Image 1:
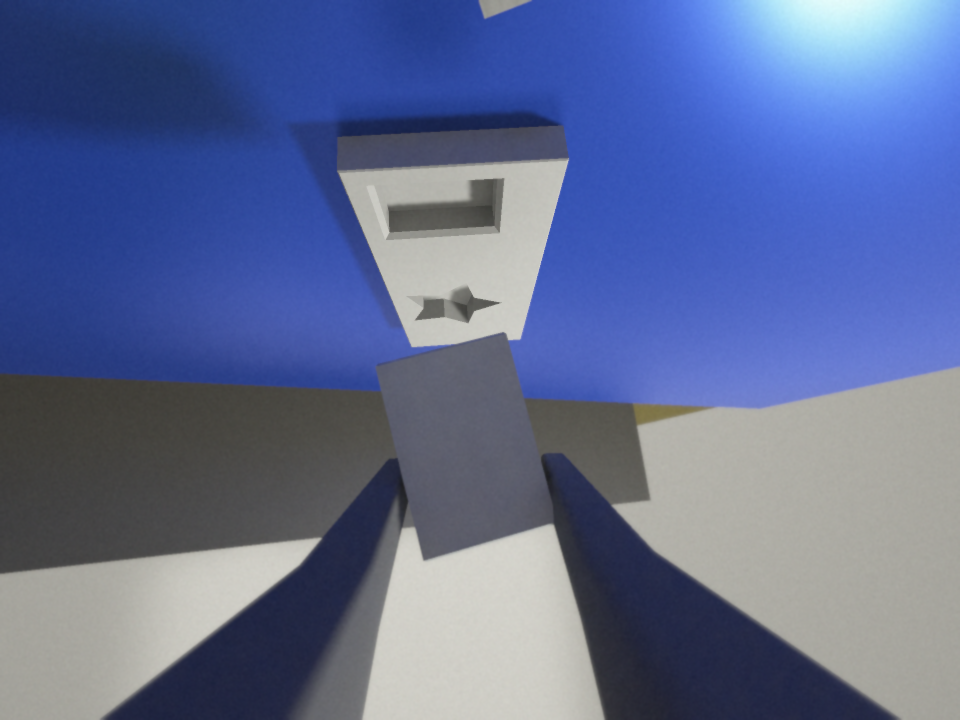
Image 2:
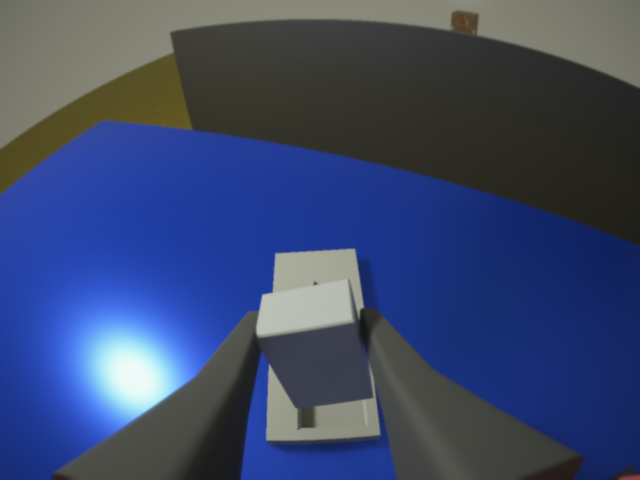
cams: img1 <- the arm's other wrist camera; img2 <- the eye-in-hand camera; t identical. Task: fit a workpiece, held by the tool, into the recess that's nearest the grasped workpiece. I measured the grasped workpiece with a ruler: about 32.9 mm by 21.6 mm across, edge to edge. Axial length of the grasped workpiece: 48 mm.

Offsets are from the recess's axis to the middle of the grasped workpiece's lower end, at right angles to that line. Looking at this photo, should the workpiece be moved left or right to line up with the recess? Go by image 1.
It should be moved right.
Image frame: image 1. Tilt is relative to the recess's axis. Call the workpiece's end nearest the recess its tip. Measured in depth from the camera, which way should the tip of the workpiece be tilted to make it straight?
Away from the camera
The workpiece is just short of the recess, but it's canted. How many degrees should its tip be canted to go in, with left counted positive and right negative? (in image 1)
-11°
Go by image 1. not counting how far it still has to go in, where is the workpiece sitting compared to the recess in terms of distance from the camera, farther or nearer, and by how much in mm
nearer, 4.4 mm
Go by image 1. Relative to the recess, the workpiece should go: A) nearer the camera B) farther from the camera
B
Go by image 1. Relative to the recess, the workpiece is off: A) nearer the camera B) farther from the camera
A
